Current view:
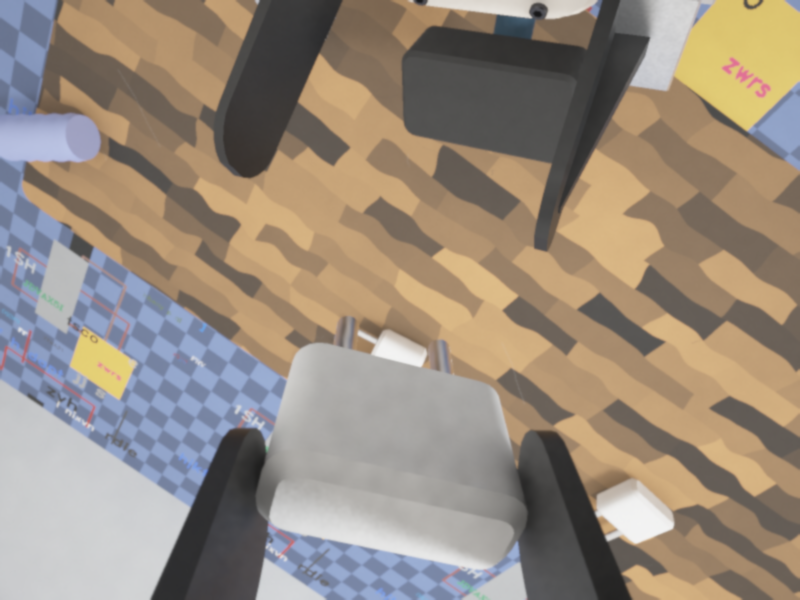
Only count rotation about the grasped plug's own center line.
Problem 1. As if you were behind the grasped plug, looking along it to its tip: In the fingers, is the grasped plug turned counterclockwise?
No

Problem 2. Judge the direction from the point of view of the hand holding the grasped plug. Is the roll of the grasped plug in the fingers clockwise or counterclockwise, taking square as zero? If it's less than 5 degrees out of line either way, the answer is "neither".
Clockwise
